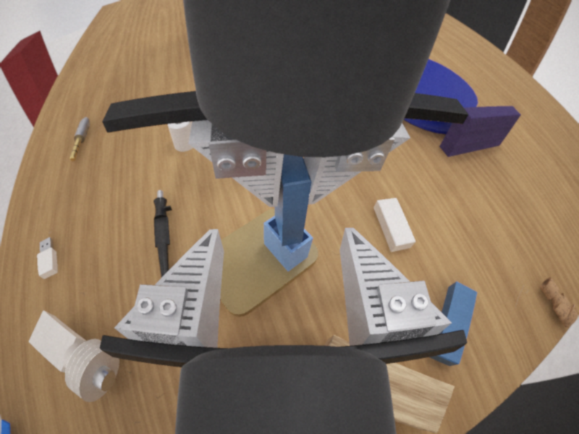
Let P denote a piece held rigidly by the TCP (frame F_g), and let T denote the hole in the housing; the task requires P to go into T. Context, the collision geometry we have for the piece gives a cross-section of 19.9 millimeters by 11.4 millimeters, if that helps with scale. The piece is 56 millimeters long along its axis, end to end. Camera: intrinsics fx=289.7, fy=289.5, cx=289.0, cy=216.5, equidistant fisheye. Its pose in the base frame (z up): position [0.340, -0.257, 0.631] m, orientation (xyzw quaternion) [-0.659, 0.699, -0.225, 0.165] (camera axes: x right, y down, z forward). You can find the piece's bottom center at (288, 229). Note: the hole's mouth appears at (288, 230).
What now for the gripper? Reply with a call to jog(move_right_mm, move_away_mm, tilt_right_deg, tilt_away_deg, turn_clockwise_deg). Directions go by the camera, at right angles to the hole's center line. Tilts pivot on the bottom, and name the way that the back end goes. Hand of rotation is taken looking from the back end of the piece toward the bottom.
jog(0.2, -0.2, 2, 2, -26)
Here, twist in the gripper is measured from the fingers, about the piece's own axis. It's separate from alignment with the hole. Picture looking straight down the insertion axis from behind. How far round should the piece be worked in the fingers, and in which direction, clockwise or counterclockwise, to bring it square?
6° clockwise
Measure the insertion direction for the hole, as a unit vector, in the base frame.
[0.00, 0.00, -1.00]
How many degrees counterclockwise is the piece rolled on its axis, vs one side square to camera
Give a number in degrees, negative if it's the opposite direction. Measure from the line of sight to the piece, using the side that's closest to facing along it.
+16
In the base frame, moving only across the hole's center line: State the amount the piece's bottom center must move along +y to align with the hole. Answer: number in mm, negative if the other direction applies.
-0.1
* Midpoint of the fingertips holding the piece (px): (289, 191)
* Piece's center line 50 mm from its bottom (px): (291, 173)
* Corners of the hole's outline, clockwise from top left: (267, 223), (285, 211), (309, 237), (291, 249)
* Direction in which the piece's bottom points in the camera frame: [-0.03, 0.51, 0.86]
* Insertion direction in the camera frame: [-0.07, 0.53, 0.84]
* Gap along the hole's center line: 0.5 mm
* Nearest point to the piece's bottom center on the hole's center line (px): (288, 229)
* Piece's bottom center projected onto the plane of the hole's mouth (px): (287, 229)
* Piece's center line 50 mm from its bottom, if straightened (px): (295, 171)
